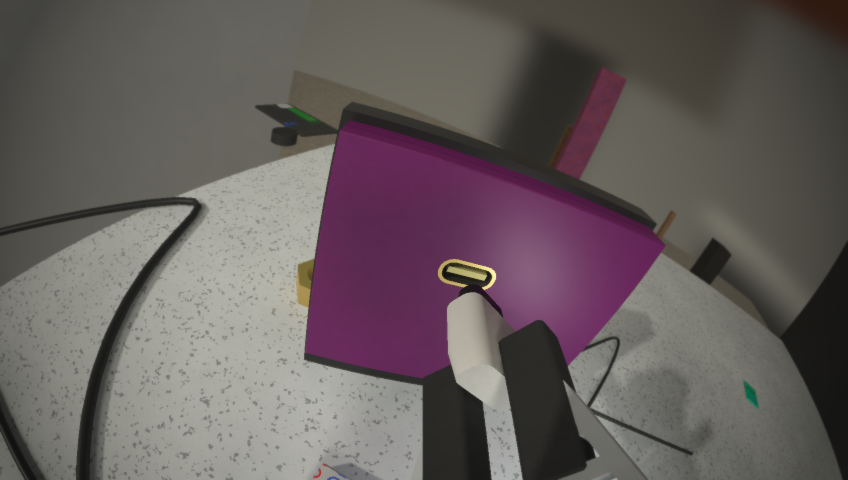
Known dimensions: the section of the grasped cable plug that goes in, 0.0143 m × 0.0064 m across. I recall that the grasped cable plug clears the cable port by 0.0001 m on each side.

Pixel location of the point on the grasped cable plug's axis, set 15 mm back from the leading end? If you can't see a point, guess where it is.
(487, 347)

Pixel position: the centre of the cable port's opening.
(467, 275)

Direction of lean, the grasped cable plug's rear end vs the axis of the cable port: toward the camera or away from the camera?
Toward

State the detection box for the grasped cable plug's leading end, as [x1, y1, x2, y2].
[458, 283, 501, 321]

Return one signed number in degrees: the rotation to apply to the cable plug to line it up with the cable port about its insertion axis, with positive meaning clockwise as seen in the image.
-32

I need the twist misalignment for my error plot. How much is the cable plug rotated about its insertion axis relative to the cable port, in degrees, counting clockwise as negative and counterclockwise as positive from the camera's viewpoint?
-32°

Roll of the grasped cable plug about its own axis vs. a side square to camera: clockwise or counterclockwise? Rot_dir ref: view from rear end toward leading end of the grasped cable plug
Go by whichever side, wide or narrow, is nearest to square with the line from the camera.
Counterclockwise

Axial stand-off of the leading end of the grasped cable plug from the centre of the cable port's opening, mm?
10.4 mm

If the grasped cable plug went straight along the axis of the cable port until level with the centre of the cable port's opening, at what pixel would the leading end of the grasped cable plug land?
(475, 277)

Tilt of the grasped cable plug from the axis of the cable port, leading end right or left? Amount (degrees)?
Right, 1°

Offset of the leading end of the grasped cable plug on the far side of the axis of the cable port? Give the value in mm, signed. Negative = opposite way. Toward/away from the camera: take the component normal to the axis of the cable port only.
1.3

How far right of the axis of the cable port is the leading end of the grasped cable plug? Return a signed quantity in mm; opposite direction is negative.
2.2

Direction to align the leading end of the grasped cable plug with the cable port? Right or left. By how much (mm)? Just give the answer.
Left, 2.2 mm

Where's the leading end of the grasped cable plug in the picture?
(480, 303)
